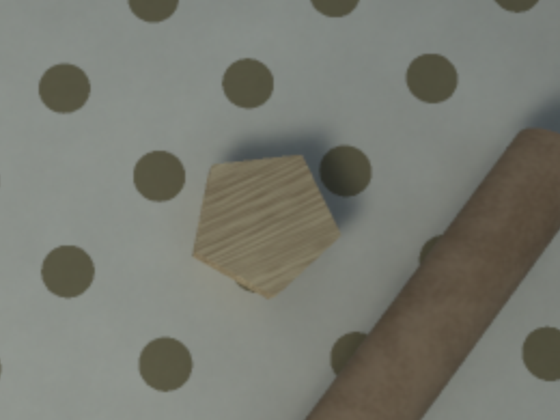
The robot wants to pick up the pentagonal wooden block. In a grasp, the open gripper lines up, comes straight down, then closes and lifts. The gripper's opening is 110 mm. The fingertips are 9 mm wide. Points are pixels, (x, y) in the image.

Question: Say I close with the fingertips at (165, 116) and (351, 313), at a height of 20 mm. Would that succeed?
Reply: No
